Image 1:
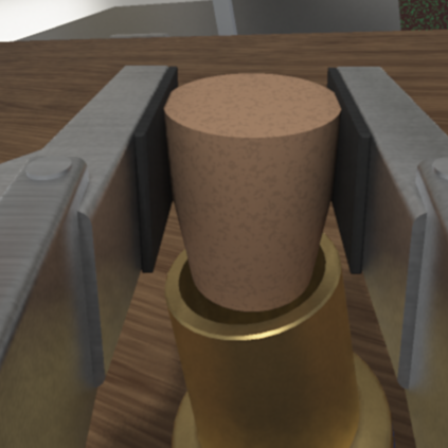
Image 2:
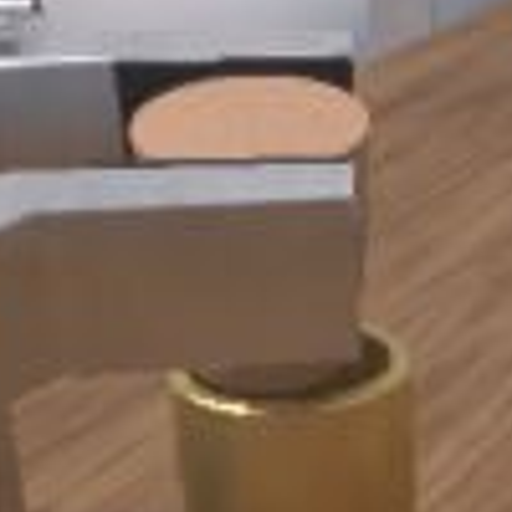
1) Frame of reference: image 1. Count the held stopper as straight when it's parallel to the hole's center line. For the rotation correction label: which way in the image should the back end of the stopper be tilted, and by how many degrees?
Left, 9°
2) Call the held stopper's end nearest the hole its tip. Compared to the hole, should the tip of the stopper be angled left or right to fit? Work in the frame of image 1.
Right.
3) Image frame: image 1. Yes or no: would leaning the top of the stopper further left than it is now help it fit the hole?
yes
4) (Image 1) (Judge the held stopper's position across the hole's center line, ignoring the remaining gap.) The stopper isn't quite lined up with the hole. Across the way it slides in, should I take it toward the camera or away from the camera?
away
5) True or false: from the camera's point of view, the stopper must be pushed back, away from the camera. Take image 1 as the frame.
True
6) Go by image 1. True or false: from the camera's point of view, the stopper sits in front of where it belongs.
True
